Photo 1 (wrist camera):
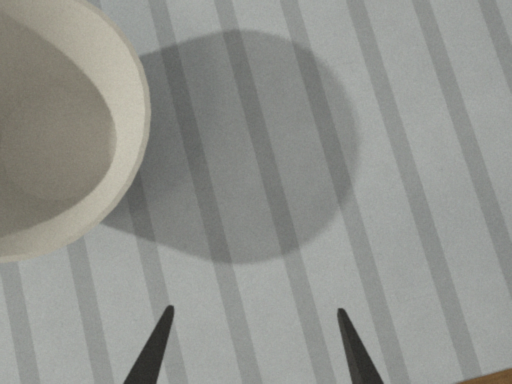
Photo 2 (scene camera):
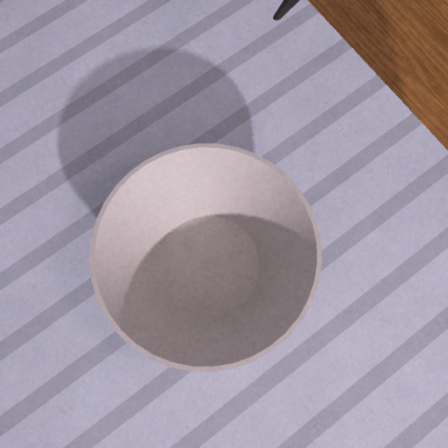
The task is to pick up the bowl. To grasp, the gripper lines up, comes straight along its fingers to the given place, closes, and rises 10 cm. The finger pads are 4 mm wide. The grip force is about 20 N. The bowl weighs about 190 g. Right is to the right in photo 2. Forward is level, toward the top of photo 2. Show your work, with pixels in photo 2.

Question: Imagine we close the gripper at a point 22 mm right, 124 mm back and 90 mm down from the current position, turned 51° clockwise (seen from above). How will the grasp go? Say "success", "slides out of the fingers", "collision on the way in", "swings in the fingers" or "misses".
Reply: Open fingertips: (261, 229) and (298, 164)
Their height above the table: 44 mm
Way in: clear.
The fingers overlap it by 25 mm from their tips.
Width at the pads: 15 mm
Once gripped, the pads press on it about 25° from head-on.
Weight: about 190 g
Center of mass: (207, 259)
That's more twist than the pads can resist.
Answer: swings in the fingers
